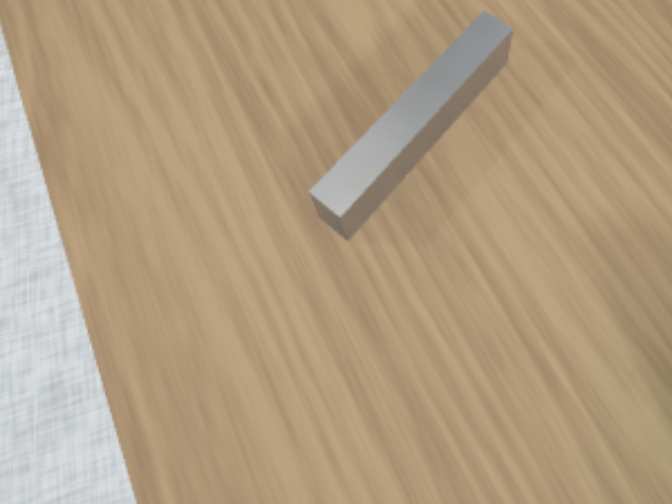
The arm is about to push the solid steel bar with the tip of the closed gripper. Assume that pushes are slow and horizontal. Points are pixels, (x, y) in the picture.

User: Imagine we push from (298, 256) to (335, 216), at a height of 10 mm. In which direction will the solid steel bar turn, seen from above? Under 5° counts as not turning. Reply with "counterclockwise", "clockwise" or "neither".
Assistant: neither
